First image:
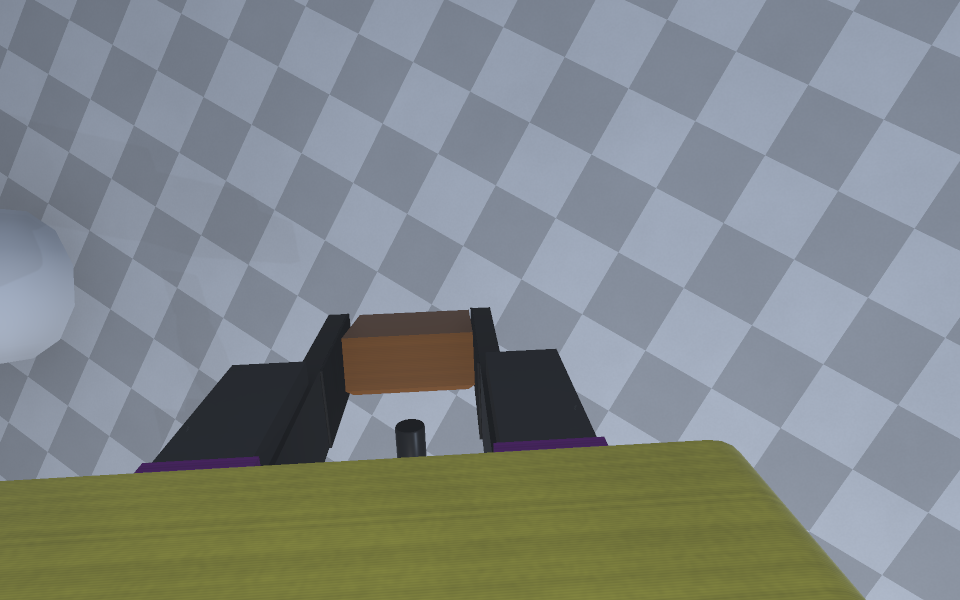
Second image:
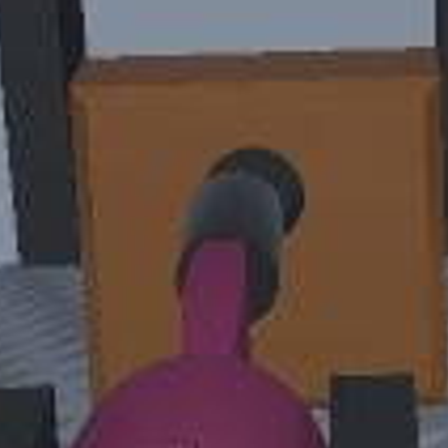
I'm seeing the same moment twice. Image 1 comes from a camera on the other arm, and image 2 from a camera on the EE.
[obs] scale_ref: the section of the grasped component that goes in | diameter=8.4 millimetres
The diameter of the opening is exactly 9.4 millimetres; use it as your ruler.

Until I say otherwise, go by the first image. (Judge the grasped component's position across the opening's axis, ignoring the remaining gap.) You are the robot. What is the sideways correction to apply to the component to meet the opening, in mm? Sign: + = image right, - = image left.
+1.1 mm

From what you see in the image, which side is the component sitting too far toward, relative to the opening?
The left

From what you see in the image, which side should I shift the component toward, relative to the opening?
The right

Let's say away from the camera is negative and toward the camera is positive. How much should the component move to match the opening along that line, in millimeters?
-1.4 mm

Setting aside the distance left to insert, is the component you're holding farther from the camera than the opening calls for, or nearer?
Nearer

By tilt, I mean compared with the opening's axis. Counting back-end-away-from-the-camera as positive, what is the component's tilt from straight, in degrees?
6 degrees

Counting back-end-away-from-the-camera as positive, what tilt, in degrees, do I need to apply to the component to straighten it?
-6 degrees

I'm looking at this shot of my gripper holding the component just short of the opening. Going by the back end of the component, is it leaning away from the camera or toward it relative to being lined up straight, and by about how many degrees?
Away from the camera, 6°
